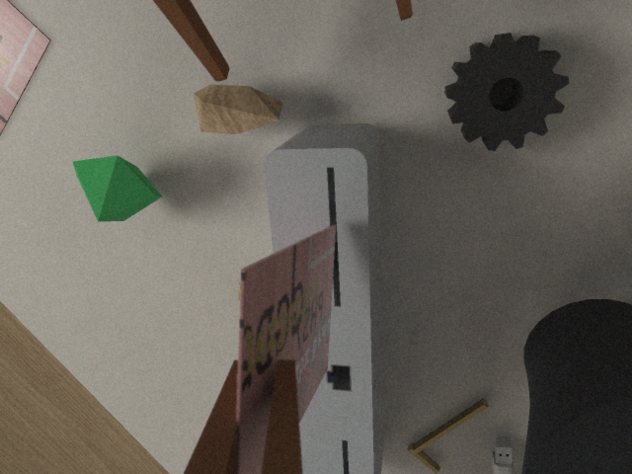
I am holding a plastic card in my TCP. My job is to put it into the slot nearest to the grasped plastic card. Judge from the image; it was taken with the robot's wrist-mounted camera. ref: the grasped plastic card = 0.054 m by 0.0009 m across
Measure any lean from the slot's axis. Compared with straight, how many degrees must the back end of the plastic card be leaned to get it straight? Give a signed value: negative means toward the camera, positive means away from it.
+14.1°
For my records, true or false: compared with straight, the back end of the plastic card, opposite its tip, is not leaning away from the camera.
True
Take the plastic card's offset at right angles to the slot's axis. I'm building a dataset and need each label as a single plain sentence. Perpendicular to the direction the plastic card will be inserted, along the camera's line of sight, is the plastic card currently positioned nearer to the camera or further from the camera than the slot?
It is positioned further from the camera.
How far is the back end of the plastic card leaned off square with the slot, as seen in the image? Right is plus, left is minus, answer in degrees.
-6.4°
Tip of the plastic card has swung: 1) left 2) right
2
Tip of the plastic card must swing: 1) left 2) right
1
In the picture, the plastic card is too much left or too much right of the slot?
Too much right
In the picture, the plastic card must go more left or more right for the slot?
More left
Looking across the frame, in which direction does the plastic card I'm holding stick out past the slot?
To the right.
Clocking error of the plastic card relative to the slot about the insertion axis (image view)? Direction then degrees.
CW 3.3 deg
